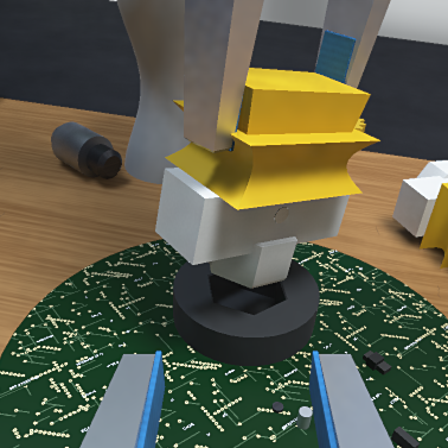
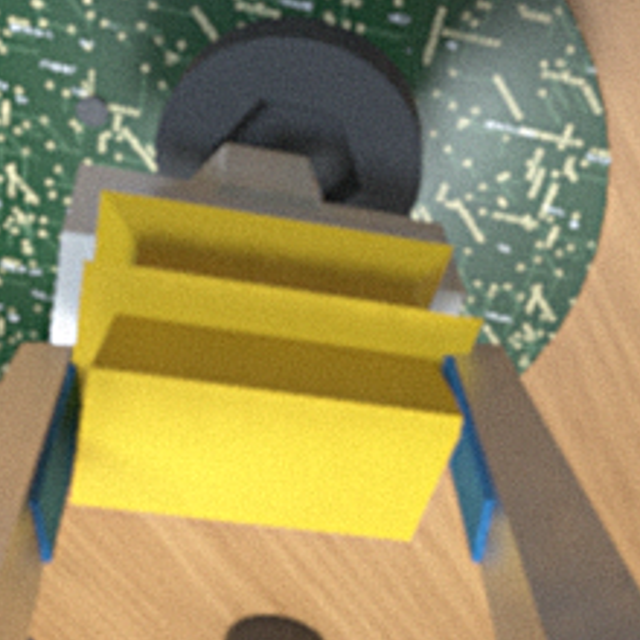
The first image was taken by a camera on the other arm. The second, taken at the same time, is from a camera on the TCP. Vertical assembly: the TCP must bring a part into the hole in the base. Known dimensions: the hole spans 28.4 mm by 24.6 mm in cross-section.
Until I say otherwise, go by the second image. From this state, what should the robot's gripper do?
Swing the part's back end 9° left, pivoting on its tip. Shift the part 4.2 mm right and 2.8 mm towards the camera. Then slide it straight in.
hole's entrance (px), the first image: (246, 286)
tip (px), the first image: (244, 265)
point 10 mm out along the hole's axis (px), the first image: (249, 263)
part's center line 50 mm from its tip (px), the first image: (282, 108)
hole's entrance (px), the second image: (286, 169)
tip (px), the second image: (252, 208)
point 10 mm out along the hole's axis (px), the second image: (280, 195)
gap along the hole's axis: 12.2 mm
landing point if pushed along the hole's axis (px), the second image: (261, 176)
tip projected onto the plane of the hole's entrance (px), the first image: (242, 295)

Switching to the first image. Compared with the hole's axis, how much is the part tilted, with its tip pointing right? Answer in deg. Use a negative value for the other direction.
-7

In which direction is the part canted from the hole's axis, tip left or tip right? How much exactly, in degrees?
left, 7°
